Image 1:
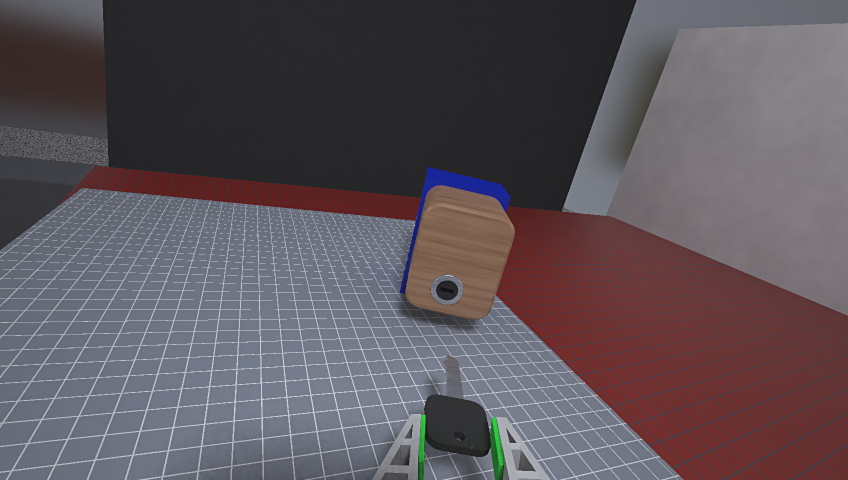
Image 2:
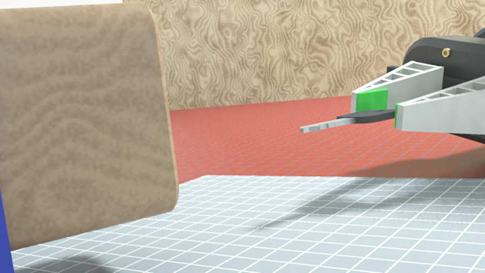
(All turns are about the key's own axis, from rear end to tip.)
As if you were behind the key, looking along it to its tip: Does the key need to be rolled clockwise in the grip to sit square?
no
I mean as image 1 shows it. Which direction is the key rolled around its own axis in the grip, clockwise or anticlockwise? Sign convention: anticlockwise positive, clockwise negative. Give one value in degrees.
-13
